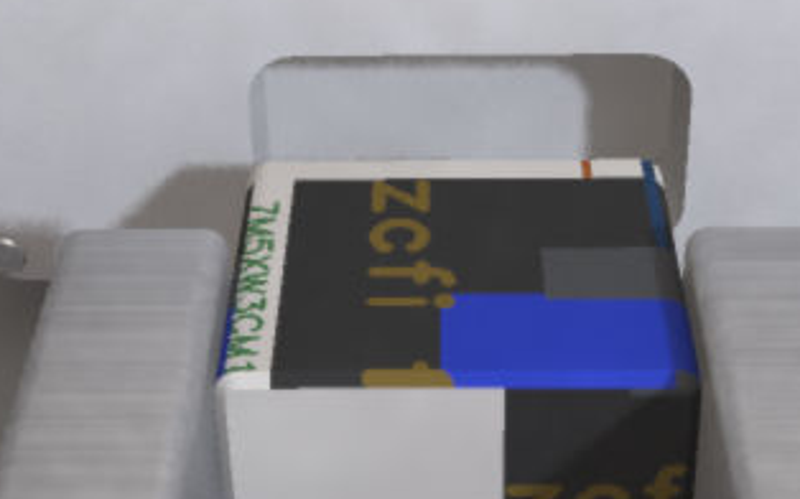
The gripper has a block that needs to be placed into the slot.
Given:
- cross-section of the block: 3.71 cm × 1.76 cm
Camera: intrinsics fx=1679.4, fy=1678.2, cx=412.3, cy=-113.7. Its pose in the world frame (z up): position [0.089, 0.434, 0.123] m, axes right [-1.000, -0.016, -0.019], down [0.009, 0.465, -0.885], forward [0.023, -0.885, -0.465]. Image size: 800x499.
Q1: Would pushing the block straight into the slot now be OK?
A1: Yes. It's lined up and straight, so guide it straight in.
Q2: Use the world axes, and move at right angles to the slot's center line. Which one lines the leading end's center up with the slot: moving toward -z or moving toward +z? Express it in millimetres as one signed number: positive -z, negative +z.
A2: 0.0
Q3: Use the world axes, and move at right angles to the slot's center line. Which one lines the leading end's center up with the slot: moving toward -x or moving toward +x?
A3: -x
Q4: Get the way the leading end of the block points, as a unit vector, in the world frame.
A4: [0.00, -1.00, -0.01]
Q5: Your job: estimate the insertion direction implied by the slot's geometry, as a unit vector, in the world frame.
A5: [0.00, -1.00, 0.00]
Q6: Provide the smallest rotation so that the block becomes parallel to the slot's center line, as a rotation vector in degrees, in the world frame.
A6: [0, 0, 0]
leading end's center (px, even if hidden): [455, 232]
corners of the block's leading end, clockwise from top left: [259, 163], [651, 161], [643, 297], [269, 298]
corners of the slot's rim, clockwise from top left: [245, 56], [694, 53], [681, 245], [260, 247]
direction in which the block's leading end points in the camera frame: [0.01, -0.46, 0.89]
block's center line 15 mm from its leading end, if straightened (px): [456, 347]
